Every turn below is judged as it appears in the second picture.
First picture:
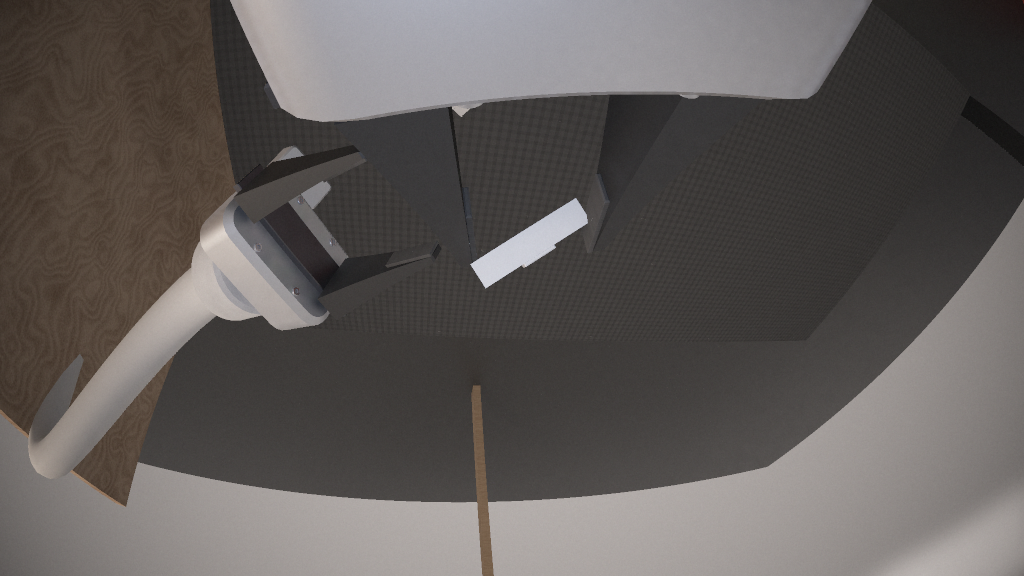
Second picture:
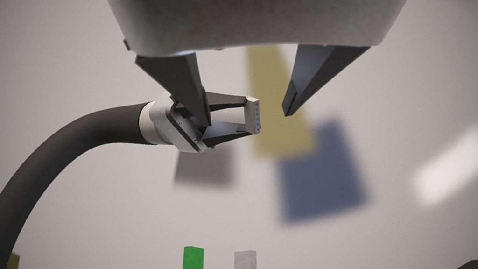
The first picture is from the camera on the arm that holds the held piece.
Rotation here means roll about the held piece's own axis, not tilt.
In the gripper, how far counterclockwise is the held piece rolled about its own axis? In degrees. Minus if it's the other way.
-25

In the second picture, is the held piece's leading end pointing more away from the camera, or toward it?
Toward

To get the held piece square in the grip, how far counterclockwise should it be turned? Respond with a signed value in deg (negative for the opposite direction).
25
